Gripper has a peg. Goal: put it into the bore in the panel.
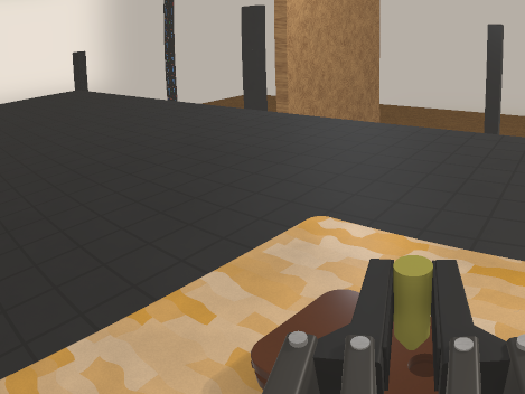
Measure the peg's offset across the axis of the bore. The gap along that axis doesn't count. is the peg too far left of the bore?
yes
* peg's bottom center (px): (411, 346)
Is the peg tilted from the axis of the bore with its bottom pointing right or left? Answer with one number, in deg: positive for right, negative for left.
0
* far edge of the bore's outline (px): (425, 353)
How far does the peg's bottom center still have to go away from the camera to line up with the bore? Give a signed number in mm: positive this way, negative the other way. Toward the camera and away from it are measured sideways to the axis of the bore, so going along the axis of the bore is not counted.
-2
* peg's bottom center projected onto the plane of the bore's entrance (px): (411, 361)
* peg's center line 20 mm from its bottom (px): (412, 305)
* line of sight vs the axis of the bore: 45°
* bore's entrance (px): (425, 365)
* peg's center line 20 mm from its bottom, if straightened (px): (412, 303)
